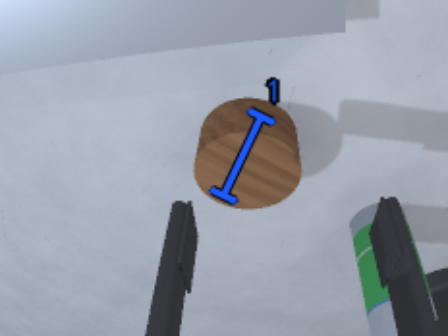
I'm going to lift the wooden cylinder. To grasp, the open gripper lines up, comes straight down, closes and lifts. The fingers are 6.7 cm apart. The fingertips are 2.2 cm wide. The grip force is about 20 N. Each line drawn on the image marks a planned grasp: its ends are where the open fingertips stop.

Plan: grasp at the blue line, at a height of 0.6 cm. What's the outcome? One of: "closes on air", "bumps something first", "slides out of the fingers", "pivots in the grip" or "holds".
bumps something first
